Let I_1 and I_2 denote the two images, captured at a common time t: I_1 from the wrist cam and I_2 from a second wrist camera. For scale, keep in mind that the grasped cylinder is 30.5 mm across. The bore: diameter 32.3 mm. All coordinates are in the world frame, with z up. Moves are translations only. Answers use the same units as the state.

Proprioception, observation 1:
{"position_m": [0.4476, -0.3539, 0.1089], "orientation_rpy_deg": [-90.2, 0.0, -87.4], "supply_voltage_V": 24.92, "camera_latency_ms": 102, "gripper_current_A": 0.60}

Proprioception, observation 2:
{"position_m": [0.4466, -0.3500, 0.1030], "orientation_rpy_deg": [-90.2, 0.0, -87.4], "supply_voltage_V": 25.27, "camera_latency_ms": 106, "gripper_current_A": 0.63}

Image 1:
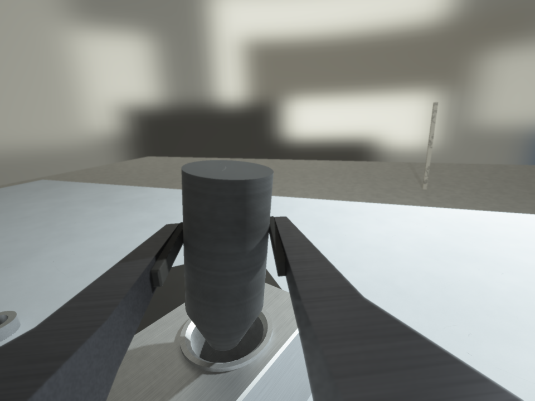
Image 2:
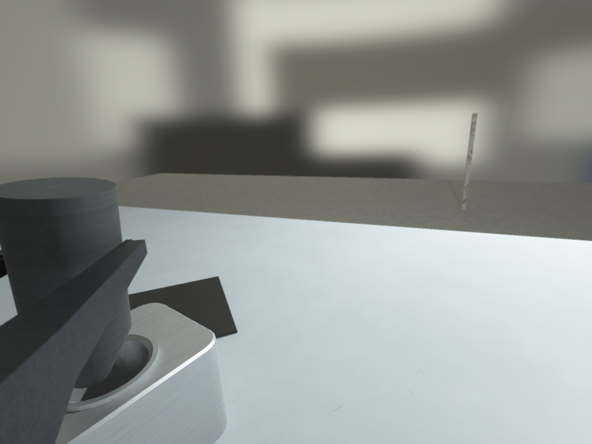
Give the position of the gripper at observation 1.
[0.4476, -0.3539, 0.1089]
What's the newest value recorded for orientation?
[-90.2, 0.0, -87.4]
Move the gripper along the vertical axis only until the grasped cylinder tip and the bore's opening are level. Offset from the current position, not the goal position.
[0.0000, 0.0000, -0.0022]
